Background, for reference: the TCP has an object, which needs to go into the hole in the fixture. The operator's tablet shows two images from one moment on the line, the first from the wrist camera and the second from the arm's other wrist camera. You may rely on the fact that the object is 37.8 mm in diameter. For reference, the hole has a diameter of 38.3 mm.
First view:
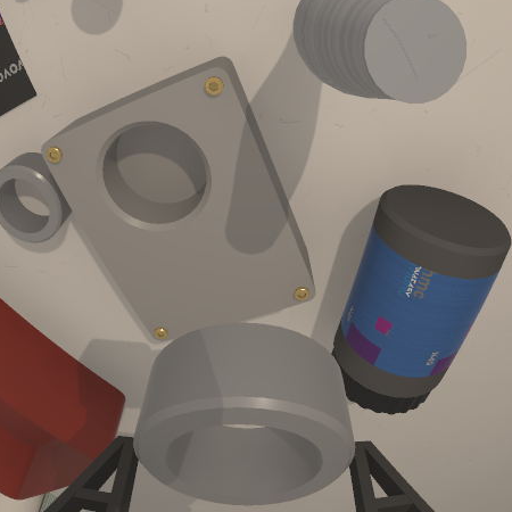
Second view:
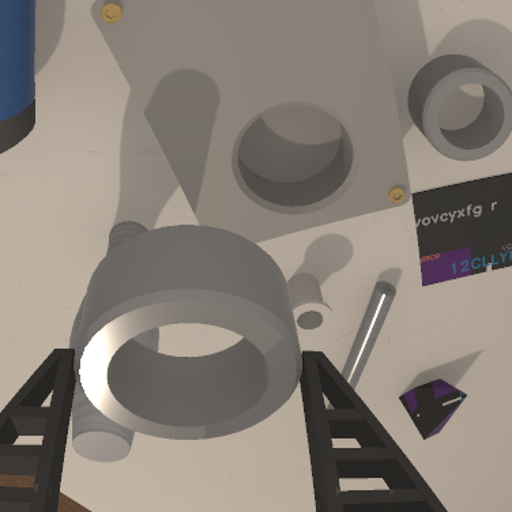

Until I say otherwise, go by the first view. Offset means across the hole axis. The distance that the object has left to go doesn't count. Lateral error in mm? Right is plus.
35.7 mm
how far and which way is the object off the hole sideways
35.7 mm right
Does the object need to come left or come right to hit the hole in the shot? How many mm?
Left, 35.7 mm
